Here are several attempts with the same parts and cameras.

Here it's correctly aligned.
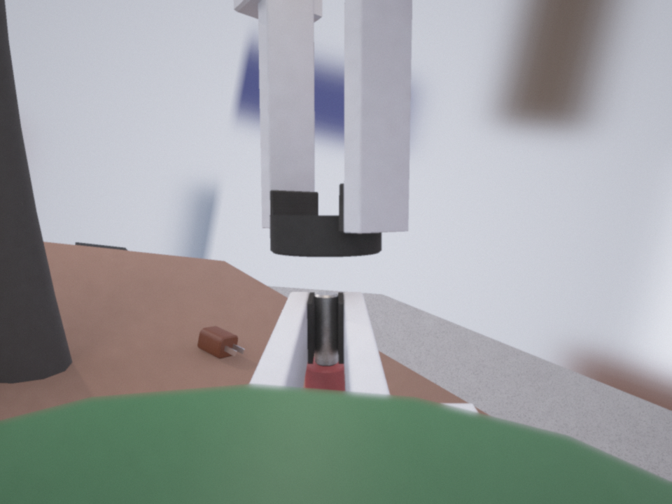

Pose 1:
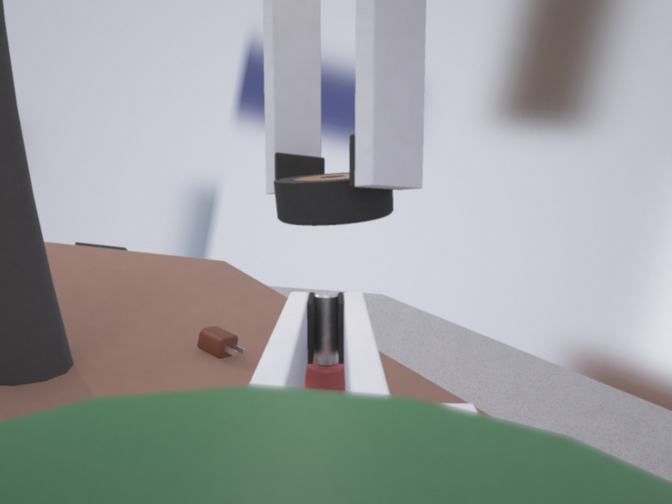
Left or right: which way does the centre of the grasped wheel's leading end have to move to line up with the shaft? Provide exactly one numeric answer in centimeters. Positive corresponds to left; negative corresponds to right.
+0.3

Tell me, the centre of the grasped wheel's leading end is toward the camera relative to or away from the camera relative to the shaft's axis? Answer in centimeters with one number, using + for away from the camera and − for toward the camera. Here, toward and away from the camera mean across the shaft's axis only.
-0.5

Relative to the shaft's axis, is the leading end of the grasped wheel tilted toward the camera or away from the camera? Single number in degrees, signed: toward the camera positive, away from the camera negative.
-9

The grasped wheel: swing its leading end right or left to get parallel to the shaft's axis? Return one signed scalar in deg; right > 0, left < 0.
-4

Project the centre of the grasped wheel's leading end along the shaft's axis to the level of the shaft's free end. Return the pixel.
(335, 295)

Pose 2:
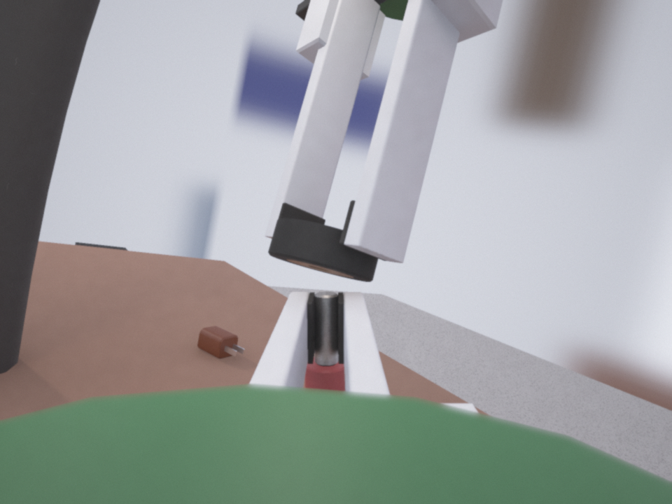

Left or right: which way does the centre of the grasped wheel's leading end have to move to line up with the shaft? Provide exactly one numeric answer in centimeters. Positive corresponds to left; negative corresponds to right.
-0.2

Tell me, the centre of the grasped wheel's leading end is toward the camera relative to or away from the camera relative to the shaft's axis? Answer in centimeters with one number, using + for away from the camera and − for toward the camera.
+0.3

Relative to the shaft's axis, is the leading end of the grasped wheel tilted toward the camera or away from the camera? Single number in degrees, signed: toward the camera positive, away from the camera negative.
+11

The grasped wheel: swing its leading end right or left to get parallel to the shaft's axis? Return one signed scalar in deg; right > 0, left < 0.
+15

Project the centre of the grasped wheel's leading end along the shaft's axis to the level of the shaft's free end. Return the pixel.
(320, 291)

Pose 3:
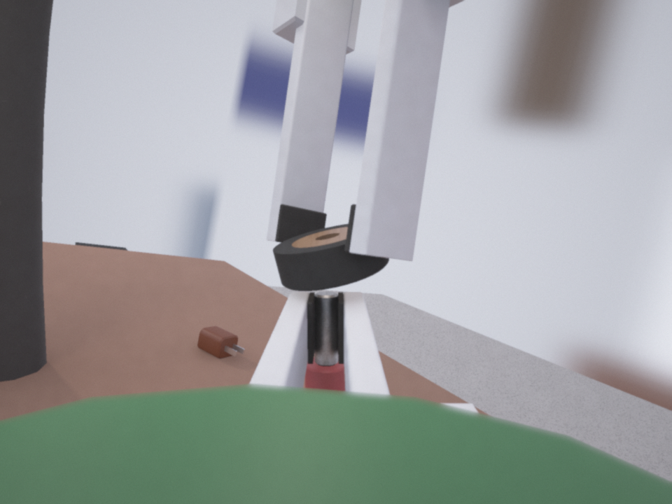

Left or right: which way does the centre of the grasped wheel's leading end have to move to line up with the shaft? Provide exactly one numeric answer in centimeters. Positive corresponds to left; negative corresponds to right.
+0.3

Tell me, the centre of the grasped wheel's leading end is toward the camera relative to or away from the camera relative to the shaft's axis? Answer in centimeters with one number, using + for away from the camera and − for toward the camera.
0.0

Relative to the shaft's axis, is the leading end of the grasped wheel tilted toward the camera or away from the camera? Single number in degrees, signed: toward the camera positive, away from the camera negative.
-8

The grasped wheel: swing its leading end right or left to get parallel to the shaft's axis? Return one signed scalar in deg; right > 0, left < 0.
-13

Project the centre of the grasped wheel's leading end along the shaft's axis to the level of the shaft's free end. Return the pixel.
(335, 293)

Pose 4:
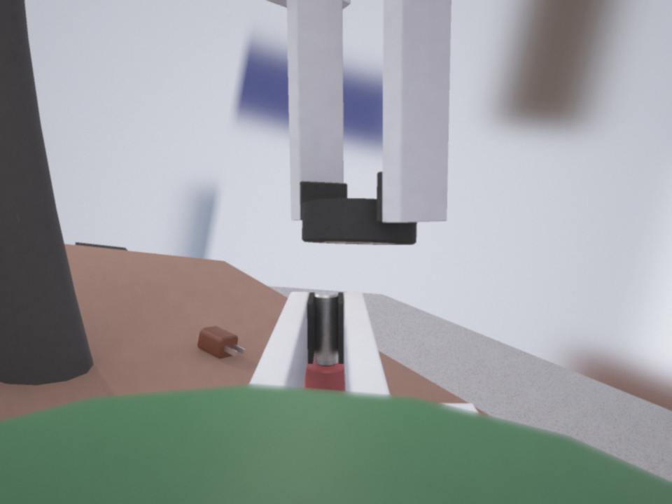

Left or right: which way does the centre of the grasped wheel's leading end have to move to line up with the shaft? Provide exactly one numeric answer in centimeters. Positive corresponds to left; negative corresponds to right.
+1.2

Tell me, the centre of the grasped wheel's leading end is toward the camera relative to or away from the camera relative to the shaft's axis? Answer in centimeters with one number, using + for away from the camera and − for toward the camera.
-0.4

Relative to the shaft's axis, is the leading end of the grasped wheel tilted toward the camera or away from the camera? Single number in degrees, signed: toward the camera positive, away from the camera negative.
+6

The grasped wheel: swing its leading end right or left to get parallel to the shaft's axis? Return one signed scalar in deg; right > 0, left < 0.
+1

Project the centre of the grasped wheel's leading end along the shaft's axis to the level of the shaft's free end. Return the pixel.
(358, 295)

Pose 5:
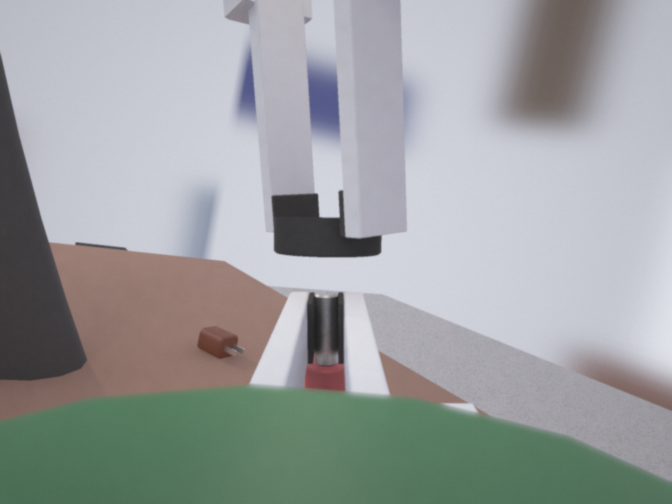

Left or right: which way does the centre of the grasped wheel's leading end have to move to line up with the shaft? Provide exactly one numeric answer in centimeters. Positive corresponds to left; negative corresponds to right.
+0.1

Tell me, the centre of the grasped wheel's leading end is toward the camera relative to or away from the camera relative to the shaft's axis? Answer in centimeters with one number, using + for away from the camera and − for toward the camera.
+0.5

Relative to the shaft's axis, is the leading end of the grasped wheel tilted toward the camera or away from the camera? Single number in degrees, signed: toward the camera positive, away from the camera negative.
+1

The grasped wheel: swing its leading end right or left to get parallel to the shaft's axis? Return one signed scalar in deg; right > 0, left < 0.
+1

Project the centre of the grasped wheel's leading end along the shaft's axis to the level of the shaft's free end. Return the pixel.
(327, 290)

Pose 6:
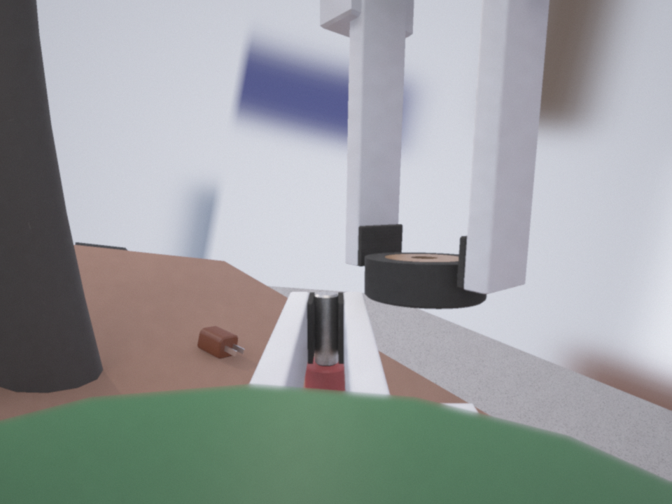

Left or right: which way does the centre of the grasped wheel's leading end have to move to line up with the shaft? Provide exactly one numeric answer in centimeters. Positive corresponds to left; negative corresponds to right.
+3.4

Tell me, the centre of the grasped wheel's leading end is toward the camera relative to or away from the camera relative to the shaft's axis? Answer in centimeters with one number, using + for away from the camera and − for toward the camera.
-0.7

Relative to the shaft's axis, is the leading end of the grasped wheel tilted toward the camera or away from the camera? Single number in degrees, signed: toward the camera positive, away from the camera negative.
0

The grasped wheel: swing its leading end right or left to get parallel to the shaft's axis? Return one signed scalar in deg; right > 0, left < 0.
0

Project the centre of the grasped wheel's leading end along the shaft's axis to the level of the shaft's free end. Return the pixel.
(423, 299)

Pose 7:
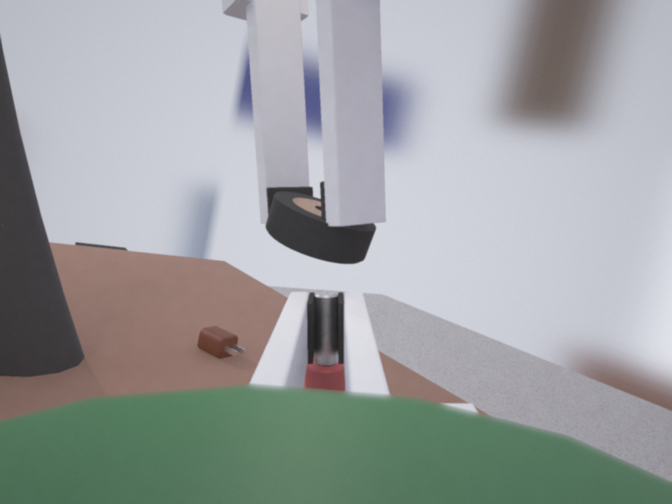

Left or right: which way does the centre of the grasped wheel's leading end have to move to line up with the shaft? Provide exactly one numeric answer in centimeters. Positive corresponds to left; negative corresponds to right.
-0.4

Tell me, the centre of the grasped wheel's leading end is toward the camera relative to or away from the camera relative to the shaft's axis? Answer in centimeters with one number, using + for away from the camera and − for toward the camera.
+0.9

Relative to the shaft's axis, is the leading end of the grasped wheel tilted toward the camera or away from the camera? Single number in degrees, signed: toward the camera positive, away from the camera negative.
-13

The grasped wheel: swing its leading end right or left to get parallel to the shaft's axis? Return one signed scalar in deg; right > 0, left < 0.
+18

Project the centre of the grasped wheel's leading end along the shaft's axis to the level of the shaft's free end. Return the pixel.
(315, 288)
